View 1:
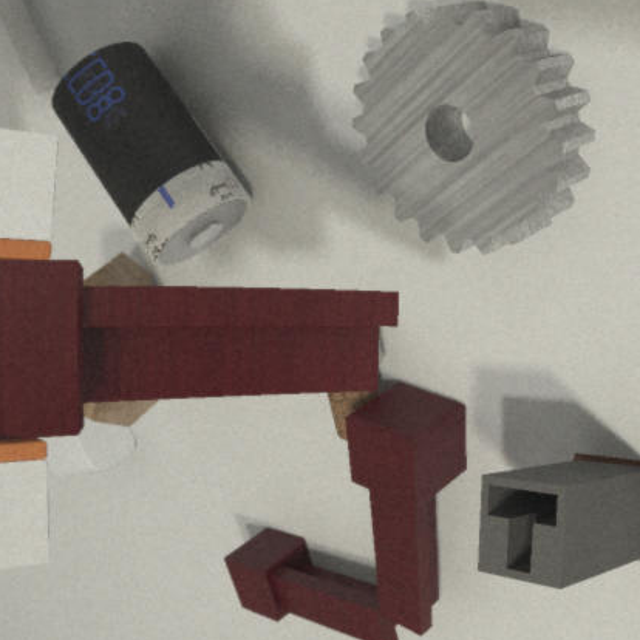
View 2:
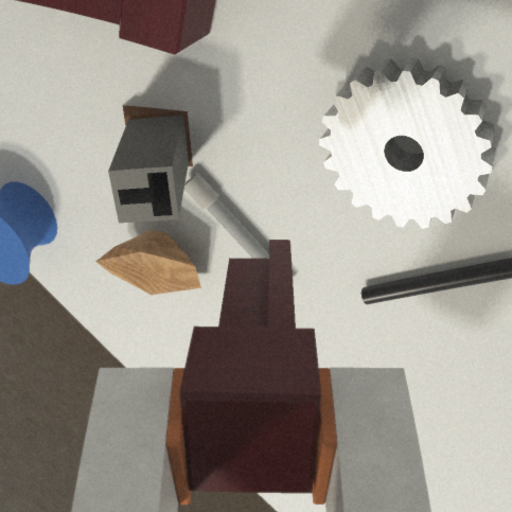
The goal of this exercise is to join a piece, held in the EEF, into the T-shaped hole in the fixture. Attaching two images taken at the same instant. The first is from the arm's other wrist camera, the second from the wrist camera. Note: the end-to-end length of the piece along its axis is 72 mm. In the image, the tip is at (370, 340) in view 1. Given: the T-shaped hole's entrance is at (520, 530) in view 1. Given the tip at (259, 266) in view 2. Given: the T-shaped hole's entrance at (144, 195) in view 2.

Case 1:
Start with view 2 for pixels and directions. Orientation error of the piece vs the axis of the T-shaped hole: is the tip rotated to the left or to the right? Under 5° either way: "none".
none
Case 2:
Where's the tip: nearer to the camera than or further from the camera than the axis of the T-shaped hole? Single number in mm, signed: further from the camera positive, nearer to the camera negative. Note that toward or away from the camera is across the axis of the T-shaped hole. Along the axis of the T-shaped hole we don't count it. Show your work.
View 2: tip at (259, 266), T-shaped hole at (144, 195)
View 1: tip at (370, 340), T-shaped hole at (520, 530)
Let g be the gap along the axis, d the offset away from view 2's camera, and s the offset to the right in view 2
s ≈ 36.2 mm
In view 2 it looks 10.7 mm out along the axis: 0.54 g + 0.83 d - 0.14 s = 10.7
In view 1 it looks 16.0 mm out along the axis: 0.58 g - 0.7 d - 0.42 s = 16.0
Solving: g = 43.0 mm, d = -9.0 mm
Final answer: -9.0
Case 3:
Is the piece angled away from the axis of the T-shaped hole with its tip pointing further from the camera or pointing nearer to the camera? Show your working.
If it were straight, the piece would be seen about 39° from end-on
It's seen about 25° from end-on
Its rear end leans 39 - 25 = 14° nearer to the camera, so its tip points further from the camera
Final answer: Further
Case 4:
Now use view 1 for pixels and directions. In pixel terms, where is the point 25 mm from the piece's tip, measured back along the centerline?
(229, 341)
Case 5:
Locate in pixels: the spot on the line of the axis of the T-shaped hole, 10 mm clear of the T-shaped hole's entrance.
(491, 538)
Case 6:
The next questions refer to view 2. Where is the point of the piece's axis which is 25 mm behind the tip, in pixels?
(257, 311)
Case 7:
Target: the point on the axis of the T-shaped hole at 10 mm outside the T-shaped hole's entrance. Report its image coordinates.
(139, 212)
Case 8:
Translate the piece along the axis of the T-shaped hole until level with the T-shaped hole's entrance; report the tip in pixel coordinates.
(258, 185)
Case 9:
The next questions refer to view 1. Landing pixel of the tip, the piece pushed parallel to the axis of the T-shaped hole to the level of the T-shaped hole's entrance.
(519, 346)
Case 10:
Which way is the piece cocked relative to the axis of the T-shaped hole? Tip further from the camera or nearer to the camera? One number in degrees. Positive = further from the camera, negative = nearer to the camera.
-14
